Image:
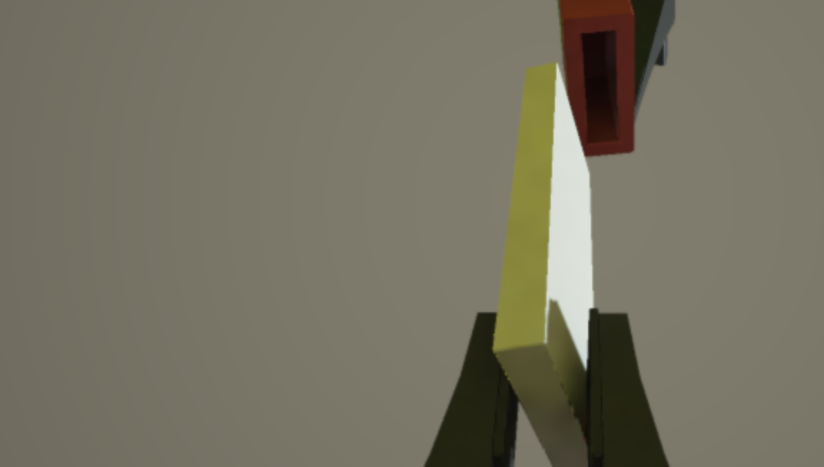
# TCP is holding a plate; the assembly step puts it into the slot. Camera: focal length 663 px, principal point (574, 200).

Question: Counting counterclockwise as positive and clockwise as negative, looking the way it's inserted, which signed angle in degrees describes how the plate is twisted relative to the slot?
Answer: 10°

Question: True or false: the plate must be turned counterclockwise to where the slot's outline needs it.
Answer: False

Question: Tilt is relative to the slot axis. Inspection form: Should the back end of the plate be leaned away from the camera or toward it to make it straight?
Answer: The back end should be leaned 5° away from the camera.

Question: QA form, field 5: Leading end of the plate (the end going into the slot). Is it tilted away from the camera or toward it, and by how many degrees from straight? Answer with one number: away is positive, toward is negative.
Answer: 5°

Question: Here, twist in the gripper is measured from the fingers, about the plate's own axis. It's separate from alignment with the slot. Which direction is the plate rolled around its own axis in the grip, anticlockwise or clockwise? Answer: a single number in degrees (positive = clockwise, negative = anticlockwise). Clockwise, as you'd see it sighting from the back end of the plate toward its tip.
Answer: -14

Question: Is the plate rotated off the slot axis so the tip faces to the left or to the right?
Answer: Right

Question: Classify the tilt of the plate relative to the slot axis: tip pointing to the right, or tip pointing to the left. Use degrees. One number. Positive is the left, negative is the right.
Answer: -4

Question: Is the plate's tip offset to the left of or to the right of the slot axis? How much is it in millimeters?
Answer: 9 mm left
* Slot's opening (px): (601, 91)
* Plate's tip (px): (559, 124)
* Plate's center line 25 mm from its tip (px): (557, 203)
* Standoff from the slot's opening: 10 mm
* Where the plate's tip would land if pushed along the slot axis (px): (557, 96)
